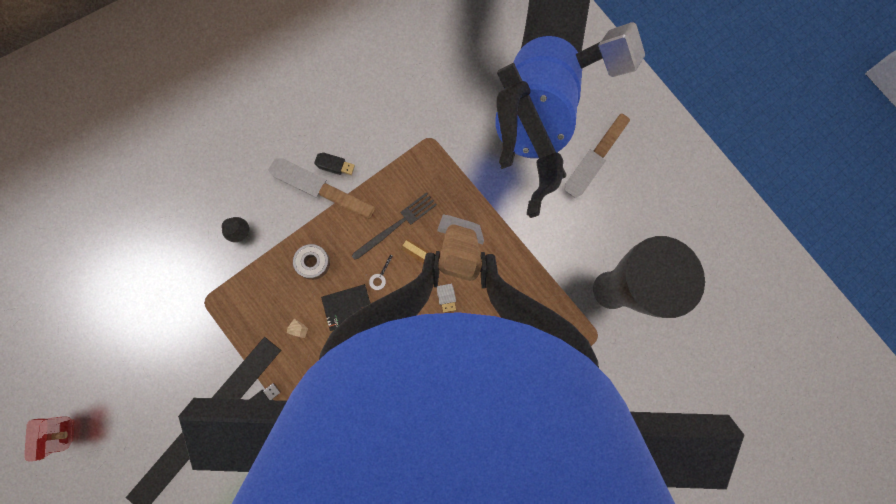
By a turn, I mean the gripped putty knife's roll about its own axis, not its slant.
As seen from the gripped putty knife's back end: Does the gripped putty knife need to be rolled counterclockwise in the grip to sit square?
yes

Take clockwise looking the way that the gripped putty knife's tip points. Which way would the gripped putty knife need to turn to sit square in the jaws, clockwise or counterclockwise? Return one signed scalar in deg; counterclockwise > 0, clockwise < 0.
+15

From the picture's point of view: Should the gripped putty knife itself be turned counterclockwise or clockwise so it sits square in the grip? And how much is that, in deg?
15 degrees counterclockwise

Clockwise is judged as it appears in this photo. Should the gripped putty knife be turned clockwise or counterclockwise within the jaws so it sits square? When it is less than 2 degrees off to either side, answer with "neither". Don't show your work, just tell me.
counterclockwise
